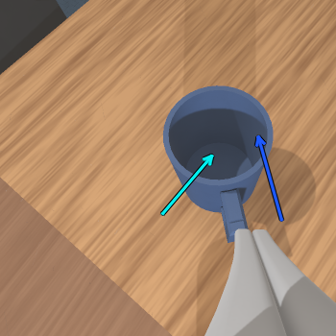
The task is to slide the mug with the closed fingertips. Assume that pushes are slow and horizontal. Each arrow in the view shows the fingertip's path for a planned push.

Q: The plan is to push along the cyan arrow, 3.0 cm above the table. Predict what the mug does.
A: It slides, and turns clockwise by about 35° (seen from above).
